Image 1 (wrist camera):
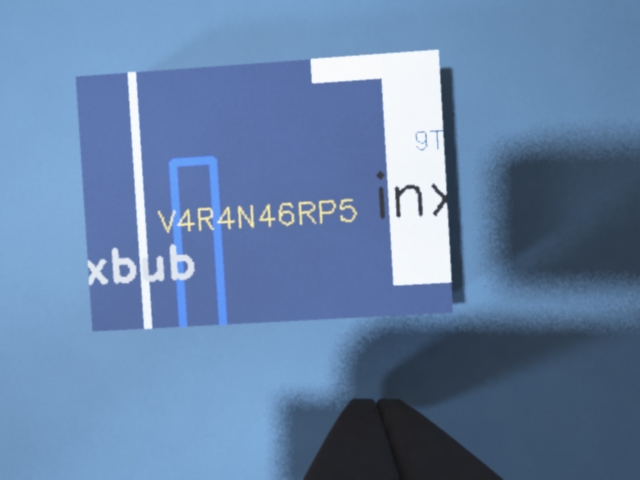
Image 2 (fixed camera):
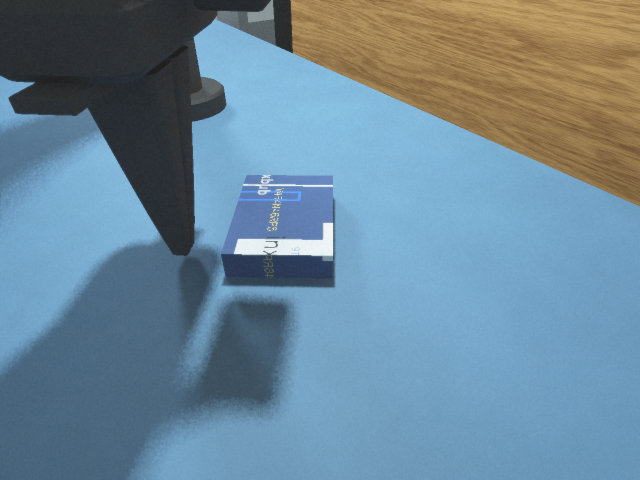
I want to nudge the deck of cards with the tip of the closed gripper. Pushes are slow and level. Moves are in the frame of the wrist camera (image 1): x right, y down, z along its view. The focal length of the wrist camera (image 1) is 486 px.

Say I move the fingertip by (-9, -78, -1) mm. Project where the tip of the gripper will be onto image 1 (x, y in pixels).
(344, 129)

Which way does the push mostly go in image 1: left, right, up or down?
up

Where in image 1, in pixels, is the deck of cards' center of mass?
(267, 196)

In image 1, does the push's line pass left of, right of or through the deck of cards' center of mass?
Right of it

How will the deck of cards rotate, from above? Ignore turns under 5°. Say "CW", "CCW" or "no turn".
CCW

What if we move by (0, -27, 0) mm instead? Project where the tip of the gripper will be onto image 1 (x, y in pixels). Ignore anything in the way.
(375, 315)
